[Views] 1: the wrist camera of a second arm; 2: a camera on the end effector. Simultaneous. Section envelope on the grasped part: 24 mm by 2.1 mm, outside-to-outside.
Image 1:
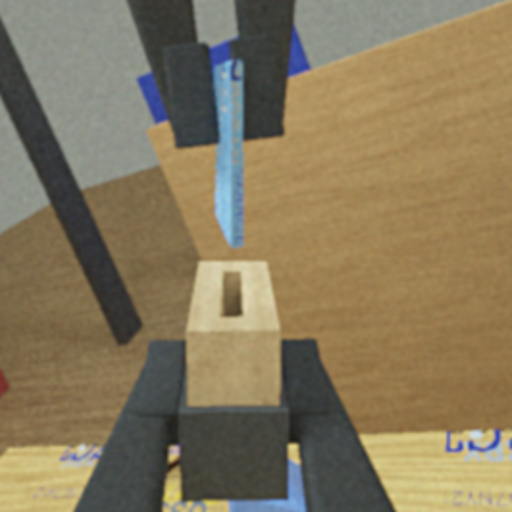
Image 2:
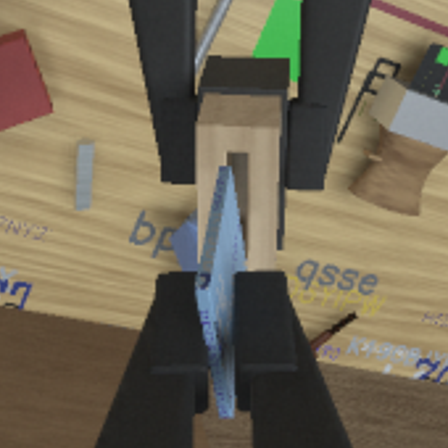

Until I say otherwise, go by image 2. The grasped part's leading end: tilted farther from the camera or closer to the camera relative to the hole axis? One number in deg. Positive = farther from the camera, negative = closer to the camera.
0.0

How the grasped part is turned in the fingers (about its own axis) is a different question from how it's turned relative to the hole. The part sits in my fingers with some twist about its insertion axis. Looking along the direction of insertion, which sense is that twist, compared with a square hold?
Counterclockwise

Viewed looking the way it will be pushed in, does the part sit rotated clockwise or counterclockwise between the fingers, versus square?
counterclockwise

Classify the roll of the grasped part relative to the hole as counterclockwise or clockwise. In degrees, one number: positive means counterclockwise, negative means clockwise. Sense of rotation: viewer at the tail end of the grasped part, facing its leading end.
+8.0

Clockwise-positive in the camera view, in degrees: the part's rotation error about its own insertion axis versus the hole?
-8.0°

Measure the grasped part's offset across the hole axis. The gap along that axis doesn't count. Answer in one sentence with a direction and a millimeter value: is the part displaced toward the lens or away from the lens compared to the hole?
It is displaced 7.6 mm toward the lens.

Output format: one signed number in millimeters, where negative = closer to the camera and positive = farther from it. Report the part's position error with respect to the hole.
-7.6

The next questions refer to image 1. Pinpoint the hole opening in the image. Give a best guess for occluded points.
(233, 290)

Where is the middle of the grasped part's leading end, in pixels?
(228, 230)

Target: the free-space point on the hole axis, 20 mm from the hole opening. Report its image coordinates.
(232, 196)

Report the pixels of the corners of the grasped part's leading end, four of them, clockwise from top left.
(215, 216), (225, 215), (243, 247), (231, 248)

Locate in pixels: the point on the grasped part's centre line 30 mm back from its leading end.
(227, 74)

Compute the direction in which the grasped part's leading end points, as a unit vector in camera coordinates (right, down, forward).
[0.00, 1.00, 0.09]

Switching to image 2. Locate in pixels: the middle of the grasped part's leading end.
(234, 222)

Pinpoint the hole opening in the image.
(236, 208)

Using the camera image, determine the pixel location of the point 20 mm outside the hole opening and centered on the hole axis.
(226, 273)

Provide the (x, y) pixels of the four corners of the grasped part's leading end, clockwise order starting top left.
(219, 165), (231, 164), (248, 275), (237, 275)

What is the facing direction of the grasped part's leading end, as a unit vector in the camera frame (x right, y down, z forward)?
[0.09, -0.36, 0.93]

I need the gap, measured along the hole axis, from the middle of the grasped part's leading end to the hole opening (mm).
14.9 mm

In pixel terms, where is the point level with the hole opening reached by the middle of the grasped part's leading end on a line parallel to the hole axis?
(241, 177)

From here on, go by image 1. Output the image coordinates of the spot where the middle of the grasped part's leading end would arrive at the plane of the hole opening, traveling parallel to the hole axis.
(228, 304)

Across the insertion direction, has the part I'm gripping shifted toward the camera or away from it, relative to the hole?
It has shifted toward the camera.

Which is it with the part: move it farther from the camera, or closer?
Move it farther from the camera, 7.5 mm.
